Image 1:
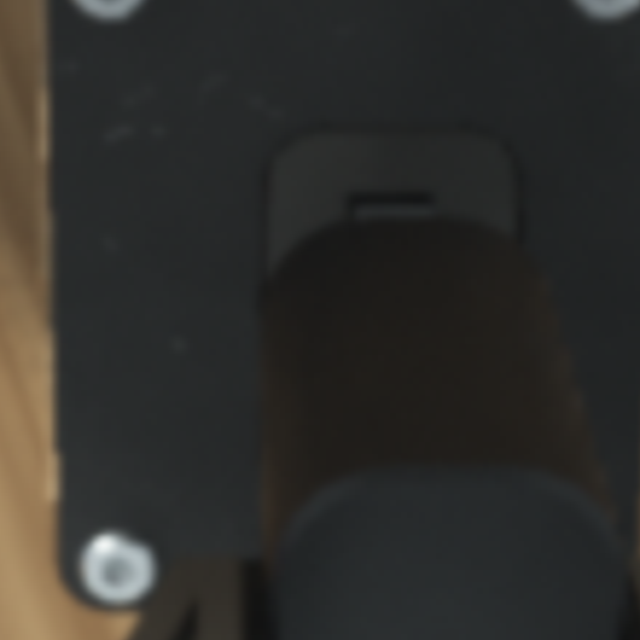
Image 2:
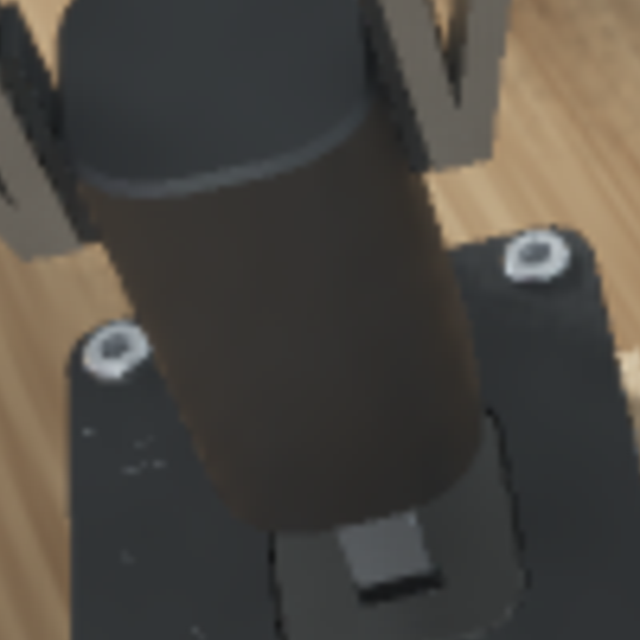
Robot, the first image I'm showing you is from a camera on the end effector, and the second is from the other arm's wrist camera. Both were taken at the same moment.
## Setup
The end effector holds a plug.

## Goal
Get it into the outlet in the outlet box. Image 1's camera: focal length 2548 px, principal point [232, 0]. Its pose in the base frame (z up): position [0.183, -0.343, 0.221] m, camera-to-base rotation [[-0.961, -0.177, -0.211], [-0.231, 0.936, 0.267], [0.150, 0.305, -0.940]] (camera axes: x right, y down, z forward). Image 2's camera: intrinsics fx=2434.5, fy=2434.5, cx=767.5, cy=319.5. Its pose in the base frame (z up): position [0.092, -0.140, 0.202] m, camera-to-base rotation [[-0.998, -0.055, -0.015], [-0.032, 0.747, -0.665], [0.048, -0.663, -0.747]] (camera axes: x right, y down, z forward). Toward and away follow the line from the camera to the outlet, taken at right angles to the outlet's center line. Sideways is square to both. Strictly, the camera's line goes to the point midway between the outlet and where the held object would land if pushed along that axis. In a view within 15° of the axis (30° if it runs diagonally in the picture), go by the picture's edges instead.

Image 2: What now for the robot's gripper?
It's lined up and straight, so push it straight in.
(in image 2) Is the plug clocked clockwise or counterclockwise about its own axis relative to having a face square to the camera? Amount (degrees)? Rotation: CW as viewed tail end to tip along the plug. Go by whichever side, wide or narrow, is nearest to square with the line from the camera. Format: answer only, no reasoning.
10° clockwise
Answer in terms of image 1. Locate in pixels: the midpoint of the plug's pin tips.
[391, 284]
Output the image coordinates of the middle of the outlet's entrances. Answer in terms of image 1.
[390, 276]
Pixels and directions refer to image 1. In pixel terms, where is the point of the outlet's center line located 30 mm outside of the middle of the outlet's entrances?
[415, 445]
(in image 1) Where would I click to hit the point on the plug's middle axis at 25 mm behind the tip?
[412, 423]
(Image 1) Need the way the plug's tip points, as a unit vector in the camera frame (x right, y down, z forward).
[0.00, -0.31, 0.95]
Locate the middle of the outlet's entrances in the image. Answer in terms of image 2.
[392, 526]
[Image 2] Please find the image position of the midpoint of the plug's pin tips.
[387, 515]
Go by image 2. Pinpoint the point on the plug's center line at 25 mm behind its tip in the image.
[319, 333]
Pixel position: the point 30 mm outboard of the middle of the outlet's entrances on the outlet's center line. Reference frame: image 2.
[309, 307]
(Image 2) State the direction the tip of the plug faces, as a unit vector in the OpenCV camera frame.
[0.10, 0.64, 0.76]
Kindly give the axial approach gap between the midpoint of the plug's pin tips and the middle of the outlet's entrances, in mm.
2
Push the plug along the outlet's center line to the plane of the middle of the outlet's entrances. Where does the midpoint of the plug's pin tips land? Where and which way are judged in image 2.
[391, 526]
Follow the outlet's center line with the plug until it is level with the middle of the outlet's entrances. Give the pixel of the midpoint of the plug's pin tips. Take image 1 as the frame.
[389, 276]
